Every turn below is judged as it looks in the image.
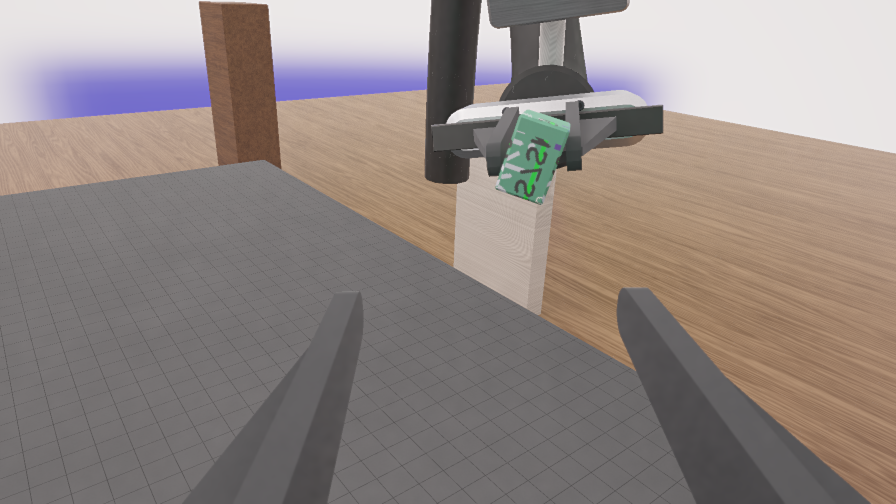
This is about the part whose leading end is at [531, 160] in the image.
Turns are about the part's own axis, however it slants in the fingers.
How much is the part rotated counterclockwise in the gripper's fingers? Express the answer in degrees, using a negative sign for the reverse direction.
-23
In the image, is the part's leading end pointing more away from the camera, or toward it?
Toward
